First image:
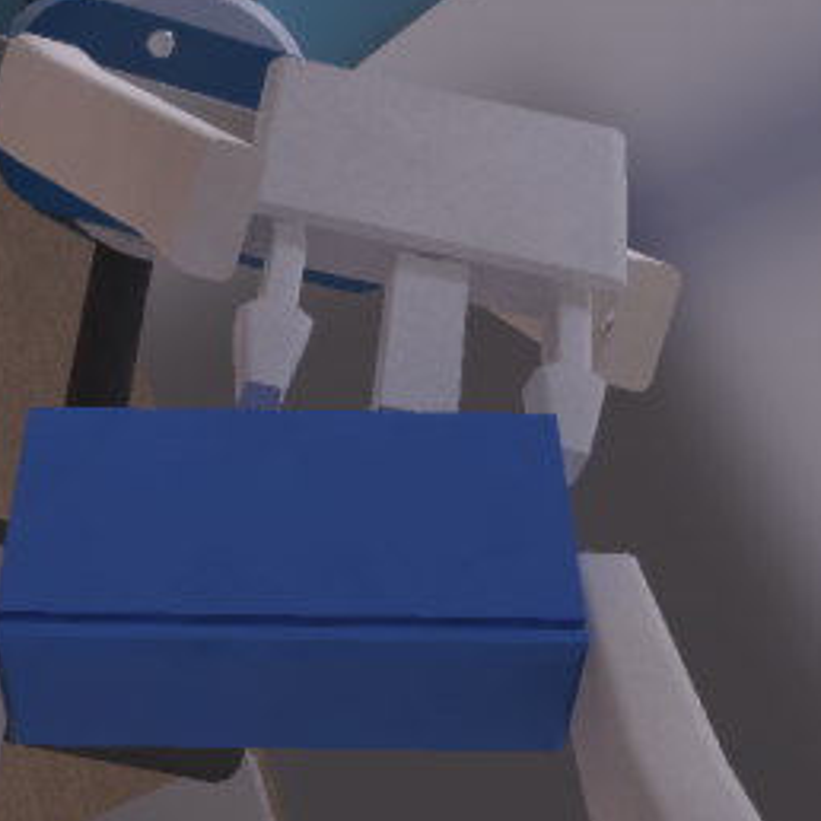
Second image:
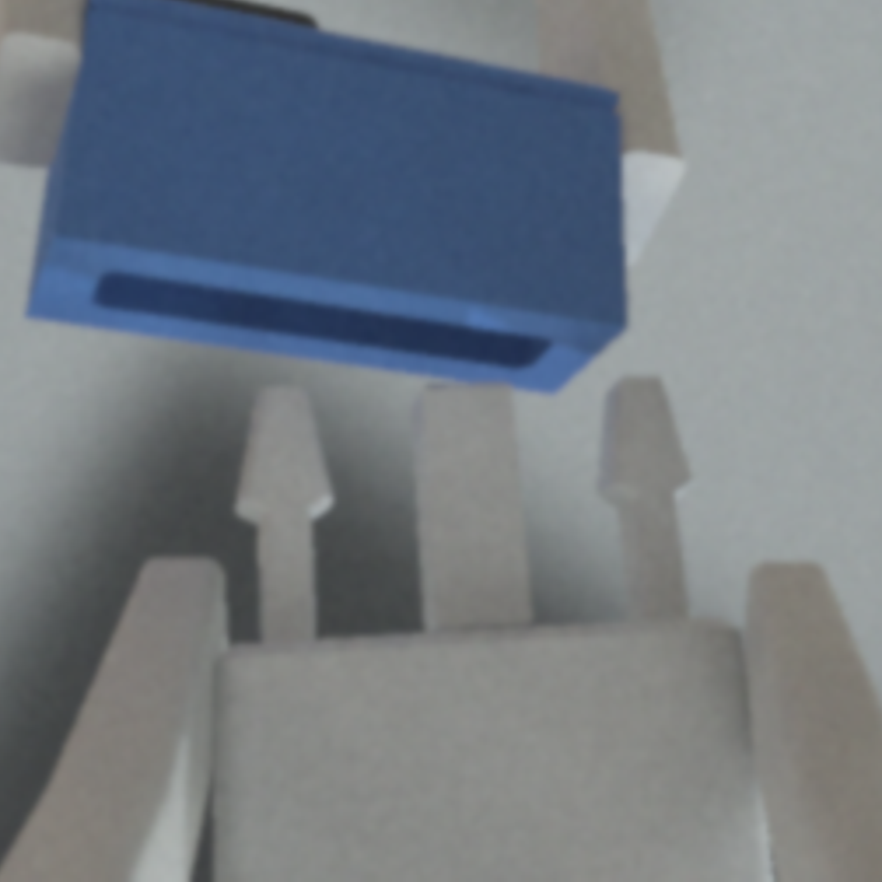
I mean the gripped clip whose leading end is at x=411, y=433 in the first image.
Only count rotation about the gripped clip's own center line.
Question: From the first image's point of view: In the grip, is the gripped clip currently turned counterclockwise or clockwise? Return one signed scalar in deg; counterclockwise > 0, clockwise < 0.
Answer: 11
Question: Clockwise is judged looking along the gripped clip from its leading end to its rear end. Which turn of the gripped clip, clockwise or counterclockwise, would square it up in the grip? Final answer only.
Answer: Clockwise
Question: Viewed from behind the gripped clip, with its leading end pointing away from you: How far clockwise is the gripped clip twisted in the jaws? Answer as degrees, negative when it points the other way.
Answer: 11
